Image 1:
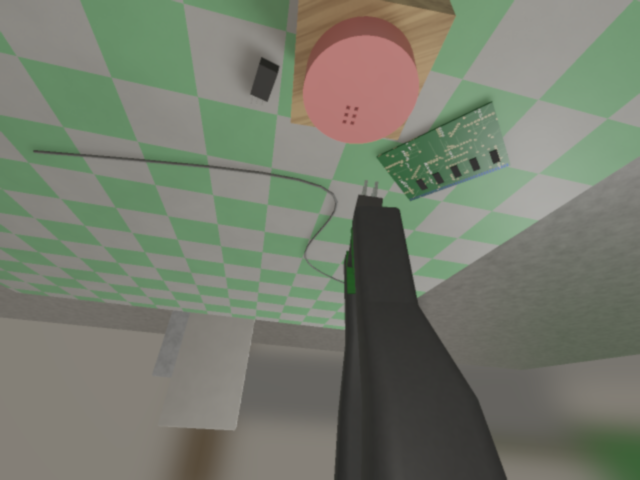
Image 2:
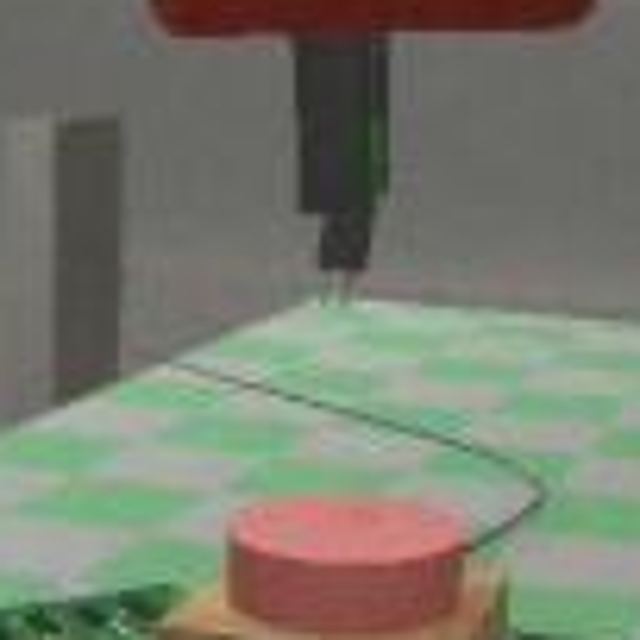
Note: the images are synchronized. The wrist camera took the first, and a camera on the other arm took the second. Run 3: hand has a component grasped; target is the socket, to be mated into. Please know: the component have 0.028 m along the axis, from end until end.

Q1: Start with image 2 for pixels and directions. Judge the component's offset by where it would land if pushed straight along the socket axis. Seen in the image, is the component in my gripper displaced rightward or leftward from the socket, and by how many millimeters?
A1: Leftward, 6.9 mm

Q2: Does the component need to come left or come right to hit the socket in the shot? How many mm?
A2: Right, 6.9 mm

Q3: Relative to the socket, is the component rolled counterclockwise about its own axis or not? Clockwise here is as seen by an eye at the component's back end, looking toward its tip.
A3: Yes

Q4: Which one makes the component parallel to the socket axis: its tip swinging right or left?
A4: Right

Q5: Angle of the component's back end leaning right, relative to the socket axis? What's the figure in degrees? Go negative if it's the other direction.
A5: 7

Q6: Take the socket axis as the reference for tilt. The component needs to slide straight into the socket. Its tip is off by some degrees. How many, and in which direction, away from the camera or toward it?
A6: 5 degrees, toward the camera.

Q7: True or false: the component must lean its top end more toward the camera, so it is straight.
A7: True
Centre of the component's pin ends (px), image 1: (369, 187)
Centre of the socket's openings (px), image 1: (350, 115)
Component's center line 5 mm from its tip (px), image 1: (368, 199)
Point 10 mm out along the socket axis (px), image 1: (350, 131)
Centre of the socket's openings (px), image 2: (365, 515)
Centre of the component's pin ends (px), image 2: (336, 306)
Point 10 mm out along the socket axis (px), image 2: (367, 465)
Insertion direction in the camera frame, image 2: [-0.04, 0.98, 0.18]
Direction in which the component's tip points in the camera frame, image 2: [-0.15, 0.99, 0.08]
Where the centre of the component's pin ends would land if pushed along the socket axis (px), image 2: (330, 515)
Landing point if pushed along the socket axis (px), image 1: (366, 112)
